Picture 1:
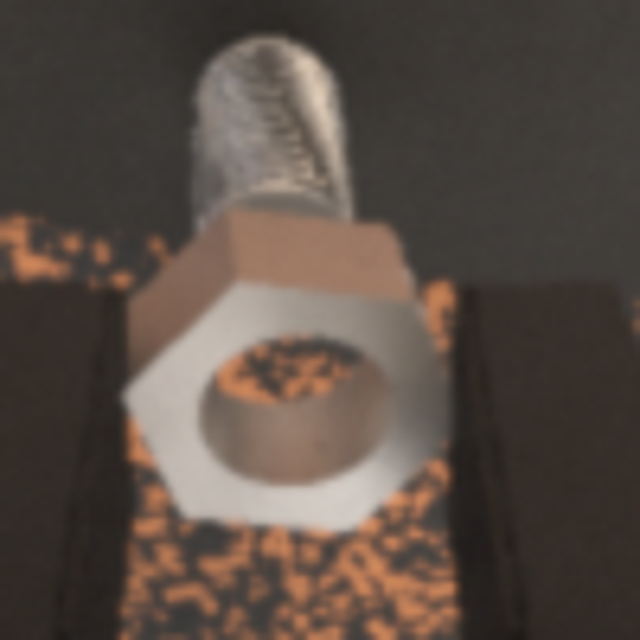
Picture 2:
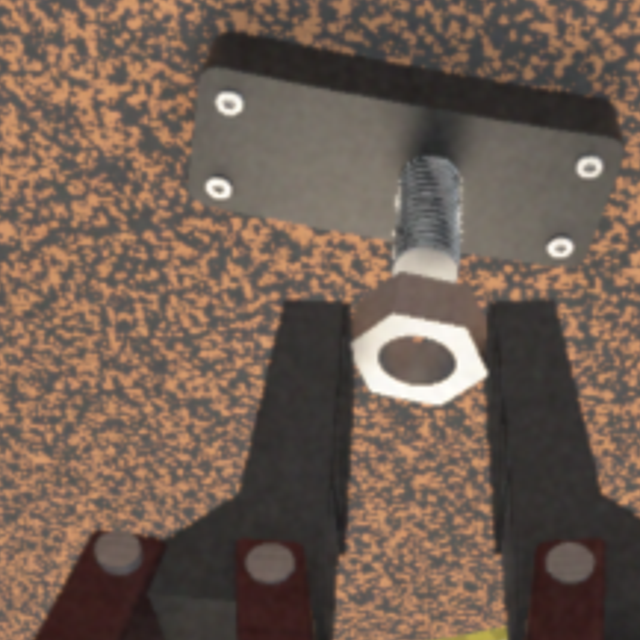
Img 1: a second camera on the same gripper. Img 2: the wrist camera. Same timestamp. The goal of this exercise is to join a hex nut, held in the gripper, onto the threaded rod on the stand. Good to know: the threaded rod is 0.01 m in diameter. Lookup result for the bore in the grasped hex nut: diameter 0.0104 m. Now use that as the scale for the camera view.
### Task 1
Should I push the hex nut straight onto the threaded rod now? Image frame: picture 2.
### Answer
No. Tilt the hex nut's rear end 4 degrees to the right, pivoting on its leading end. Then push it straight on.
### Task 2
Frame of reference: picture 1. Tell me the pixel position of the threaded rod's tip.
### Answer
(275, 251)
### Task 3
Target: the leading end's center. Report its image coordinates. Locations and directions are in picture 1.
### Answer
(280, 330)
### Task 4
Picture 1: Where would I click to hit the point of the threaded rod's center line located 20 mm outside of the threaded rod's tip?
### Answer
(286, 437)
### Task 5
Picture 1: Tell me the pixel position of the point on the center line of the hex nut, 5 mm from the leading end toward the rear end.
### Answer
(289, 378)
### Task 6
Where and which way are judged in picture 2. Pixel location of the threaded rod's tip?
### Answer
(425, 271)
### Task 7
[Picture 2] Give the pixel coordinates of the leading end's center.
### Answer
(423, 316)
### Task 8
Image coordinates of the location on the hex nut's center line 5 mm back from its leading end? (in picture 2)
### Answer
(419, 342)
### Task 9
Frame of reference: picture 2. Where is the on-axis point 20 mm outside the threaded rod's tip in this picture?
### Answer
(421, 375)
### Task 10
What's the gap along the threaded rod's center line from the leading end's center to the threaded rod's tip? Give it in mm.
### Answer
9 mm
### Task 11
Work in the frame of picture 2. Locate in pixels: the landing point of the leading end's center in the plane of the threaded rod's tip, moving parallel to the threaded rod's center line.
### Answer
(425, 271)
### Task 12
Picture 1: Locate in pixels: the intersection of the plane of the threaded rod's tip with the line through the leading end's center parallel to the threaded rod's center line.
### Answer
(276, 252)
